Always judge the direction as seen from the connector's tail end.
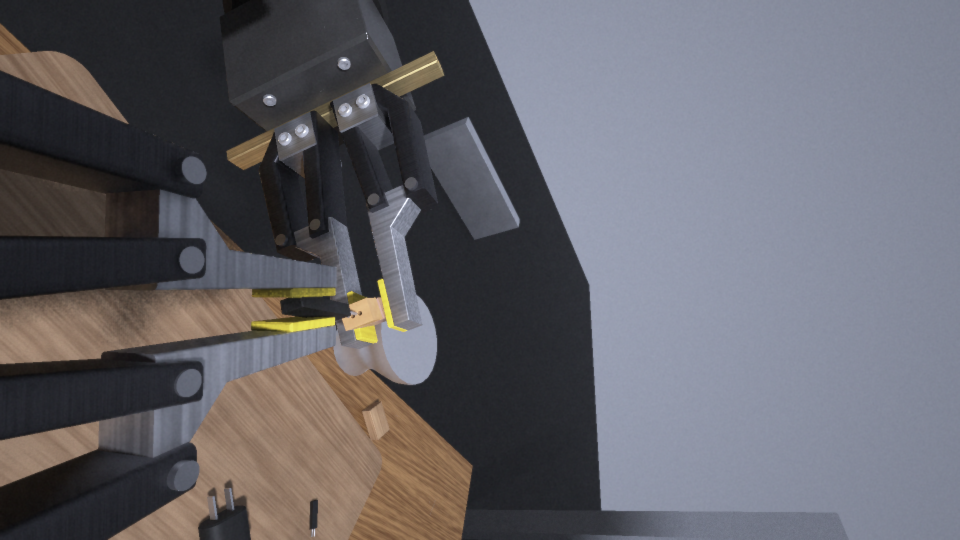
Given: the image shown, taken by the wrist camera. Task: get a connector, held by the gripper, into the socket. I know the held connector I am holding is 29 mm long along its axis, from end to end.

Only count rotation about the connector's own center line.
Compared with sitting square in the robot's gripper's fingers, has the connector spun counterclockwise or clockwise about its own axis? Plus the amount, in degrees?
counterclockwise, 18°
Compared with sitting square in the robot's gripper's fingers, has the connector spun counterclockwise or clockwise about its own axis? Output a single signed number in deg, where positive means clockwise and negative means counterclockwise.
-18
